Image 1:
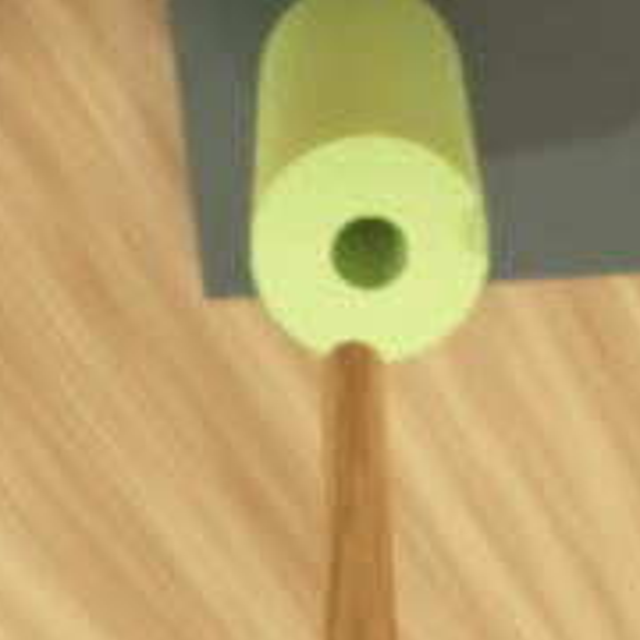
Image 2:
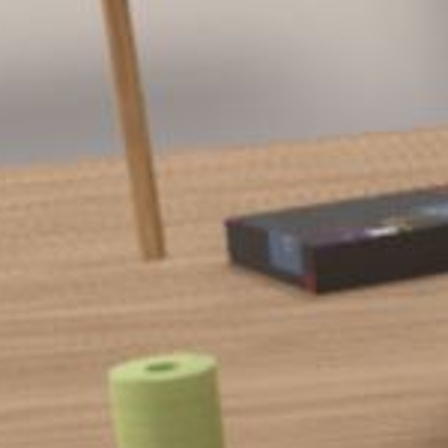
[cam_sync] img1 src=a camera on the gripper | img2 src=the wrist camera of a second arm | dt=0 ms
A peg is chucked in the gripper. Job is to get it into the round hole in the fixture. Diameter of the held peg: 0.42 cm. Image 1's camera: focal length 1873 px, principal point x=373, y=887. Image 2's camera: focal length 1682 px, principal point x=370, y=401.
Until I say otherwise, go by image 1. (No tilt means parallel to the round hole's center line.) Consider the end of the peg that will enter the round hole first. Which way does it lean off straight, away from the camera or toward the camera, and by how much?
Toward the camera, 2°
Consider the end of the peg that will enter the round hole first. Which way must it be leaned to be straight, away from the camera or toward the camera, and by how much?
Away from the camera, 2°
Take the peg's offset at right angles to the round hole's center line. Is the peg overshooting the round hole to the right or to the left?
left
